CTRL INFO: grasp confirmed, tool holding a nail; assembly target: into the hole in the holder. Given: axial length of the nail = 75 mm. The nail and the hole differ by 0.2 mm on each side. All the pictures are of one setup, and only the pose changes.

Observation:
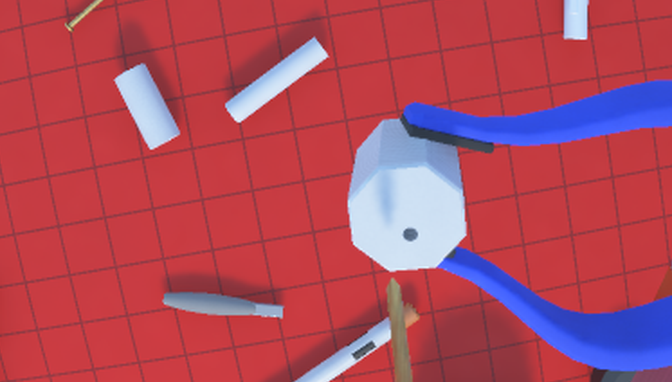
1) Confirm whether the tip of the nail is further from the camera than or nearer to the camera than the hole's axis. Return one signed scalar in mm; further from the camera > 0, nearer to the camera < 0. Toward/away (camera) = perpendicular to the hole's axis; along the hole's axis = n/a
6.6

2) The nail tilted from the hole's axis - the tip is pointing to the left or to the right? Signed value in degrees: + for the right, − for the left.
-4

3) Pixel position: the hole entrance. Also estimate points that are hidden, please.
(410, 234)

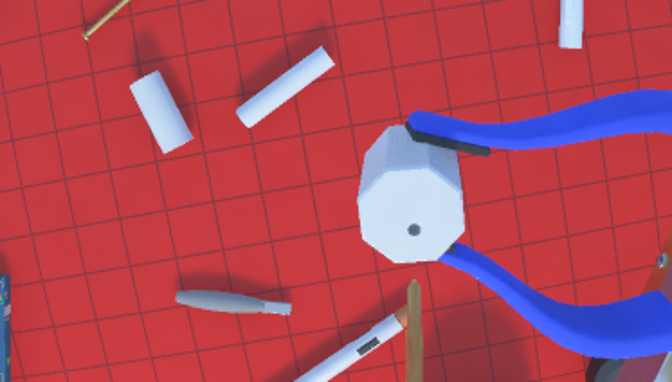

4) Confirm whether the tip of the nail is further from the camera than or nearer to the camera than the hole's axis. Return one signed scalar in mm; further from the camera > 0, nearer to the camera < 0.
0.0

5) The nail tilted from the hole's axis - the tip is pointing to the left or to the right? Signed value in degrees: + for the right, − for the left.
0

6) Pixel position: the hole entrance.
(414, 230)

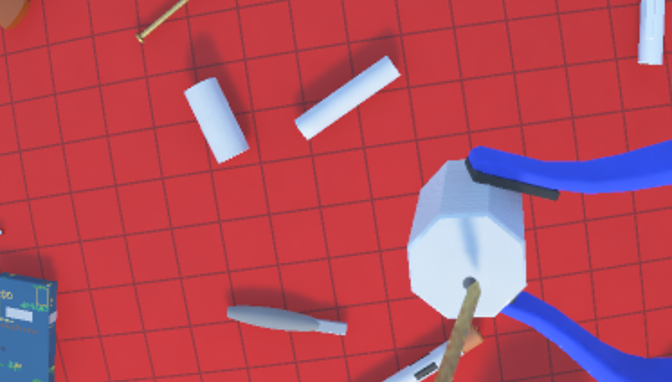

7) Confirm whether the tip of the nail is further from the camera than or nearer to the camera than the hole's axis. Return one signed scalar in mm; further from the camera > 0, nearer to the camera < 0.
-1.3

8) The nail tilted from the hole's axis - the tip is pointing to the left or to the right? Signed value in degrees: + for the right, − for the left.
8

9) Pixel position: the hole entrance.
(469, 283)

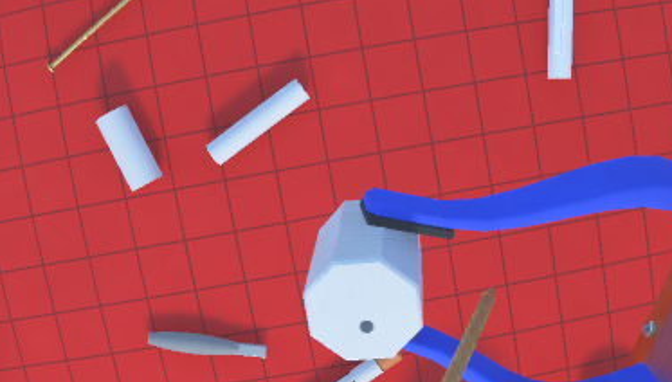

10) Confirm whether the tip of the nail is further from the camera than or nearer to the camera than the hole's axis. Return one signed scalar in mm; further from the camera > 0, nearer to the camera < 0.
-8.7

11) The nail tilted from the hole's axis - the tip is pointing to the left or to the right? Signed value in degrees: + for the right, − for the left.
16

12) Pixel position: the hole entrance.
(366, 326)

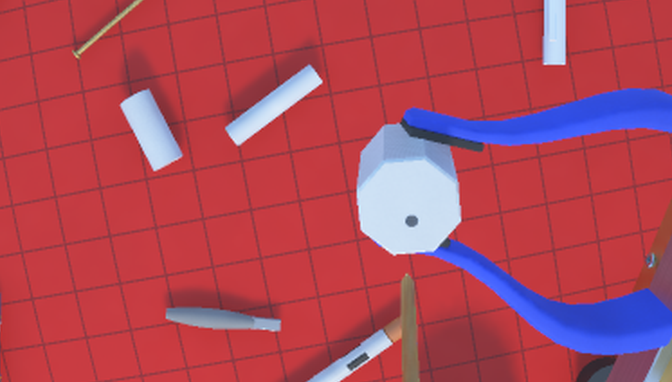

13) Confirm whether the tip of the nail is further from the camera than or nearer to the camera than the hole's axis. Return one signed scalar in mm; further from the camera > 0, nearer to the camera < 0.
-0.2

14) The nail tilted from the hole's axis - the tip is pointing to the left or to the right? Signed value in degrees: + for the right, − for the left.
0

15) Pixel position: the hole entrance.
(411, 221)
